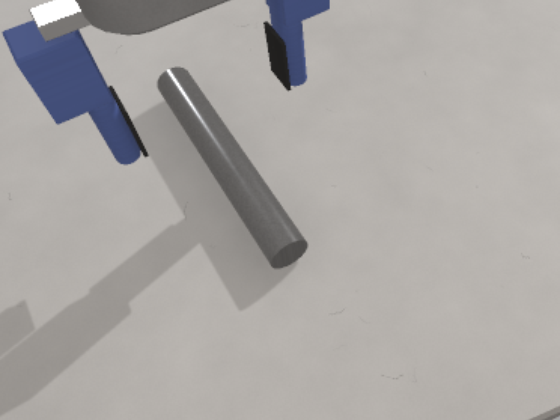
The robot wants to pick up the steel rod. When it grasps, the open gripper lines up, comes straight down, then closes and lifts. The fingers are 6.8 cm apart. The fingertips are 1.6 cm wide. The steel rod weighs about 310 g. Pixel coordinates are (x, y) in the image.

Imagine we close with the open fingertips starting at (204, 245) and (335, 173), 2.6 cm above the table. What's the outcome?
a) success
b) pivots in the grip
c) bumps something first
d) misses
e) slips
d
